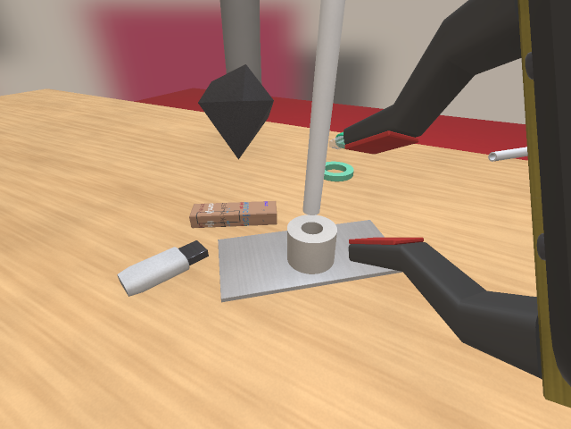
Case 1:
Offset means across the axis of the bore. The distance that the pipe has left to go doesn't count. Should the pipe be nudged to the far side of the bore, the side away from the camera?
No

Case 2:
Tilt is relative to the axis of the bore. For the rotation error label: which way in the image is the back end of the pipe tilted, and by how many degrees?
Right, 3°

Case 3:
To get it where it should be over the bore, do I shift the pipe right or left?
right

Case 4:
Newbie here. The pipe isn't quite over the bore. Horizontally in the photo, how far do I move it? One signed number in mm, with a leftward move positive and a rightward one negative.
-1 mm
